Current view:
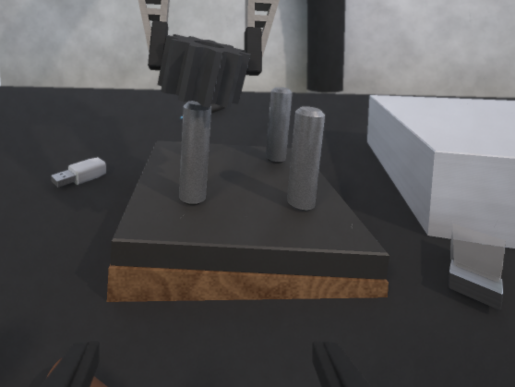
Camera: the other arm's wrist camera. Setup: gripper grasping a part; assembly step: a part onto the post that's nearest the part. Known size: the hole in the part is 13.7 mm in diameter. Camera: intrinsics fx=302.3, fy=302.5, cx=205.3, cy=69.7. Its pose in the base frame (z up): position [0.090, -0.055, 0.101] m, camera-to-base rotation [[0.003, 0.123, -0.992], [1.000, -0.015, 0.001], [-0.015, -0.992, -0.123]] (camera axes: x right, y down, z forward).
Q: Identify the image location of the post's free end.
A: (197, 102)
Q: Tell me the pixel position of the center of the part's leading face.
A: (198, 92)
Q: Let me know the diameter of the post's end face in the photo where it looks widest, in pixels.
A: 19
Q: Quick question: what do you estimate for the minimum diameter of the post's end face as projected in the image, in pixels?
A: 4
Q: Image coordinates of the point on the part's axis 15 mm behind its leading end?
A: (205, 60)
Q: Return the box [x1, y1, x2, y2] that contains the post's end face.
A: [188, 100, 207, 104]
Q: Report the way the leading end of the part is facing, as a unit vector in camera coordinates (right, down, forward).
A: [-0.22, 0.96, 0.20]
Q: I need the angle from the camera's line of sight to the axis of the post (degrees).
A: 76.8
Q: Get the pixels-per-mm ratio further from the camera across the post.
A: 0.5
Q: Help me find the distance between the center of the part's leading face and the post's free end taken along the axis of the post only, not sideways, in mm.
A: 4.3
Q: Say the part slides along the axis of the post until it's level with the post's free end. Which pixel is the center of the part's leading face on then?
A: (197, 101)
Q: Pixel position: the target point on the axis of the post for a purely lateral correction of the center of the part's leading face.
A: (198, 93)
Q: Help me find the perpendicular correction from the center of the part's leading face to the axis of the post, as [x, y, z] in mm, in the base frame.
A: [2.1, 0.0, 0.0]
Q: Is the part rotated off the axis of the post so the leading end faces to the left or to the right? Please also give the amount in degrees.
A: 9.0 degrees left
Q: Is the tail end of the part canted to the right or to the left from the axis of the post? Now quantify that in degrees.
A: 9.0 degrees right
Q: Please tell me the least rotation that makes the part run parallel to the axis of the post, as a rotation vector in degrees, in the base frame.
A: [9, -5, 0]
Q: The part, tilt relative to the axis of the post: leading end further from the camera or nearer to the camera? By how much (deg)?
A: 4.8 degrees further
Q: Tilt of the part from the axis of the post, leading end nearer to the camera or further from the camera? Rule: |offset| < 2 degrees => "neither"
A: Further
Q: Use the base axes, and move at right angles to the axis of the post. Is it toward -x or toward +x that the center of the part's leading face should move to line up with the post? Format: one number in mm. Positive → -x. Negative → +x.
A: -2.1
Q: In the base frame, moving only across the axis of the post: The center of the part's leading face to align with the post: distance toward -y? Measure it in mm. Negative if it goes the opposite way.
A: 0.0
